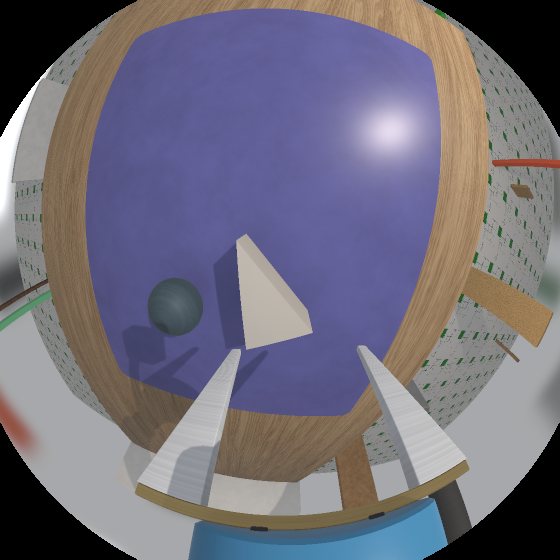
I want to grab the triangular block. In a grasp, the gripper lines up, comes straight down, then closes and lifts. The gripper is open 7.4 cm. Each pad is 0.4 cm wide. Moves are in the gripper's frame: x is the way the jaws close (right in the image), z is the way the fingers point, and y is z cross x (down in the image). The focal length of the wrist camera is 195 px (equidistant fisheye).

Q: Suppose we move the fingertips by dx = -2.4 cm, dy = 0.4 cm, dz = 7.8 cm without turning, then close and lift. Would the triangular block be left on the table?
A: No
